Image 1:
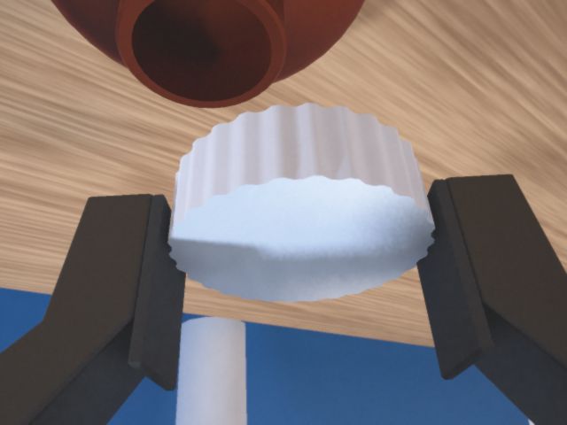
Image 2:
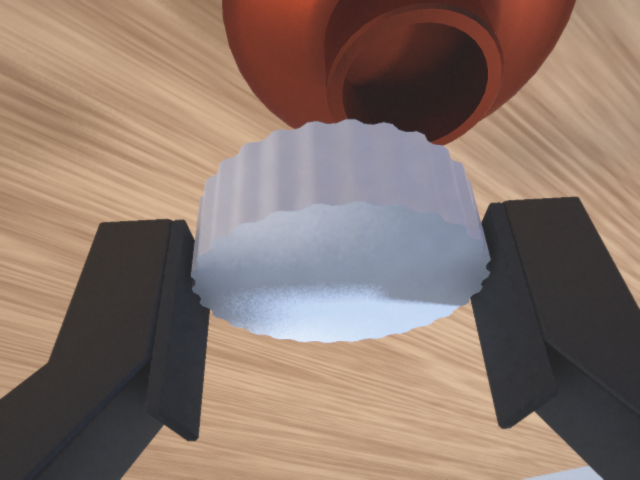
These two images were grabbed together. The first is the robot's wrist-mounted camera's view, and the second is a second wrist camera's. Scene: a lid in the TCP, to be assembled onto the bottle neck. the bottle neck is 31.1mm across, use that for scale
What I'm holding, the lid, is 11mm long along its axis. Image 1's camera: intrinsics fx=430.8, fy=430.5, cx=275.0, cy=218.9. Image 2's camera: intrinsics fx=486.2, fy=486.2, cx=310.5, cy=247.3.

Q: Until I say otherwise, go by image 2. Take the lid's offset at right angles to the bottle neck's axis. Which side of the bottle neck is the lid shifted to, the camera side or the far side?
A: The camera side, 4.0 mm.
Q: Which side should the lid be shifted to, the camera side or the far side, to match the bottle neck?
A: The far side, 4.0 mm.
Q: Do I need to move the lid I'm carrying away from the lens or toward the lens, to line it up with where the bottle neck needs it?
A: I need to move it away from the lens.
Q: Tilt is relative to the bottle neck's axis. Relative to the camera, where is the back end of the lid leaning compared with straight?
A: Away from the camera
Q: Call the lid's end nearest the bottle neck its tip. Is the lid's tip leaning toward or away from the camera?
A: It's leaning toward the camera.
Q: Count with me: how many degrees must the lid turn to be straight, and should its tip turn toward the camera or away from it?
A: 5 degrees, away from the camera.
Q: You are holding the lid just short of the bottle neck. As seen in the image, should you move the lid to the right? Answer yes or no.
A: Yes
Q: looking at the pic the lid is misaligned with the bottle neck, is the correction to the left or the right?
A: to the right
